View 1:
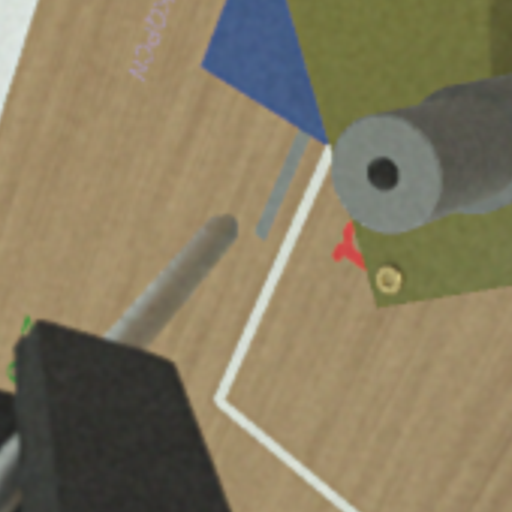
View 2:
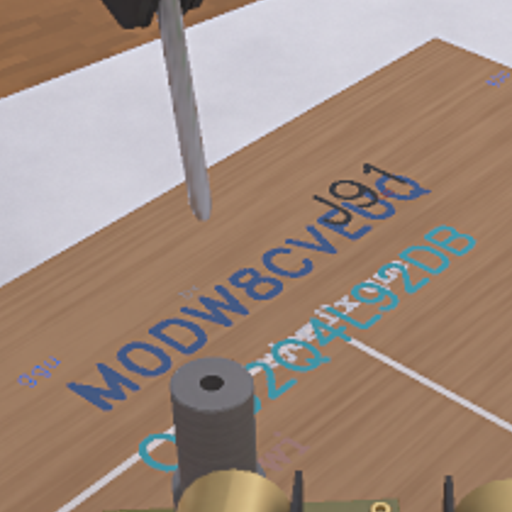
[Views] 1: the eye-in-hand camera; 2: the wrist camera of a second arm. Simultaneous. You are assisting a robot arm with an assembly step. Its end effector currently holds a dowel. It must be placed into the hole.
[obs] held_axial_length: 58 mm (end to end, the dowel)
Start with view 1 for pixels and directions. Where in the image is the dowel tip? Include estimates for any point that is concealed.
(228, 222)

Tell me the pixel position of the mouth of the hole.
(383, 173)

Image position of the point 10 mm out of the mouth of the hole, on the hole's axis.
(349, 184)

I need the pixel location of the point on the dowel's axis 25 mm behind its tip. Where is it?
(136, 329)

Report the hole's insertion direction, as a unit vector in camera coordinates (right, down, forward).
[0.66, -0.06, 0.75]

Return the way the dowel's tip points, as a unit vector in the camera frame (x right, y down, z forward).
[0.47, -0.32, 0.82]

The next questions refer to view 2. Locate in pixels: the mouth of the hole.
(211, 382)

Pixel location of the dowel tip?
(203, 219)

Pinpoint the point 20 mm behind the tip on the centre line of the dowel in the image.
(184, 102)

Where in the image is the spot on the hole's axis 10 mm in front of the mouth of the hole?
(208, 344)

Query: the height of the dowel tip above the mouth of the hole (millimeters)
38.5 mm

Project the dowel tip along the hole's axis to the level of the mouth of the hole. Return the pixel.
(215, 381)

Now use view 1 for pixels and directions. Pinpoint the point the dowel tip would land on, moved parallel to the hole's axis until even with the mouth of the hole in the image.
(379, 177)

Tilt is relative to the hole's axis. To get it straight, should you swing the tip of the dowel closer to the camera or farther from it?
closer

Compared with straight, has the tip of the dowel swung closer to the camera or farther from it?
farther

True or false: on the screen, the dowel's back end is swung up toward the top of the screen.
False

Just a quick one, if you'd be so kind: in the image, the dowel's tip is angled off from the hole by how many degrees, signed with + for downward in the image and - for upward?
-18°

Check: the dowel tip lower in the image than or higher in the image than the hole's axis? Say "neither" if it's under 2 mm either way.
neither
